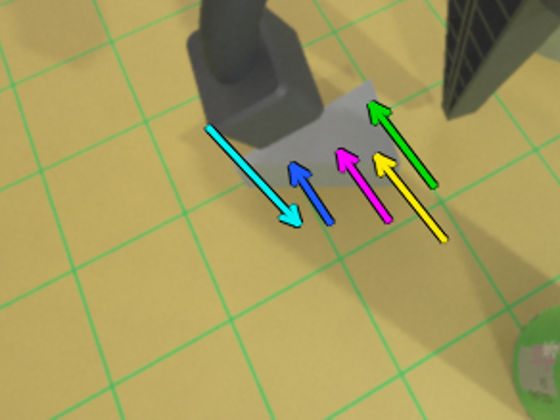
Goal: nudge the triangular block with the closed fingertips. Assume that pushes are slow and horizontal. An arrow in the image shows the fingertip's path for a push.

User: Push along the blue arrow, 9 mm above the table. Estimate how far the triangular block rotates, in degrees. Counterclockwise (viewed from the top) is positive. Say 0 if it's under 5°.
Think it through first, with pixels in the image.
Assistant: The push goes from [330, 222] to [292, 166].
In the image, it goes mostly up.
The center of mass is at [337, 148]. Projected to the push's height, it's at [338, 154].
The push's line passes left of the center of mass.
Pushing up, left of the center of mass, turns it clockwise.
Answer: -33
